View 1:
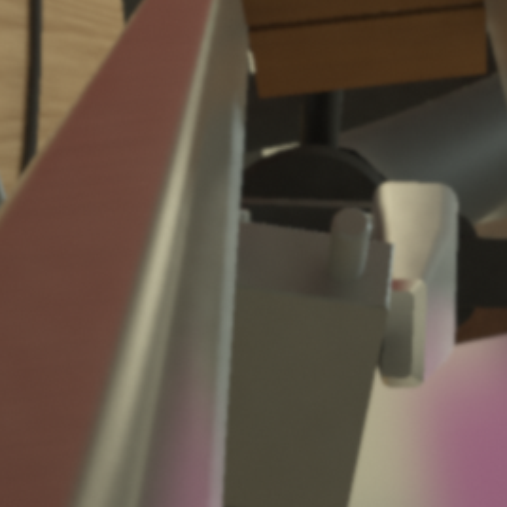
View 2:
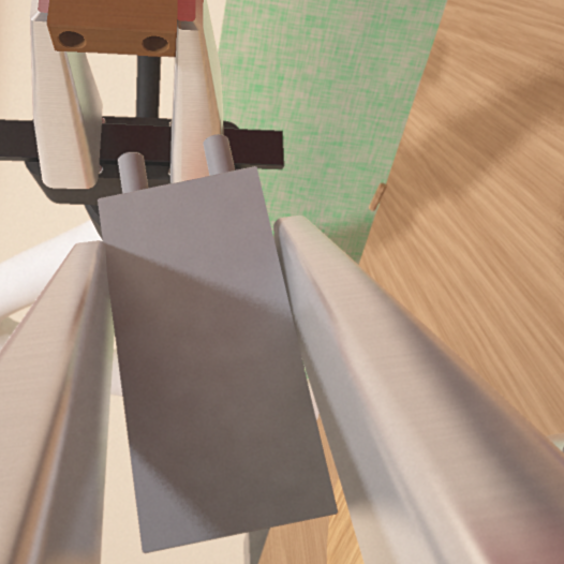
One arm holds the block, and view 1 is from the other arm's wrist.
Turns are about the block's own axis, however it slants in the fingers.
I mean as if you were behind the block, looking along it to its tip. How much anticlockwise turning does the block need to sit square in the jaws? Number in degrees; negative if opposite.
-5
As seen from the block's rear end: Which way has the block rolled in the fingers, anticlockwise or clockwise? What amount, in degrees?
5° anticlockwise
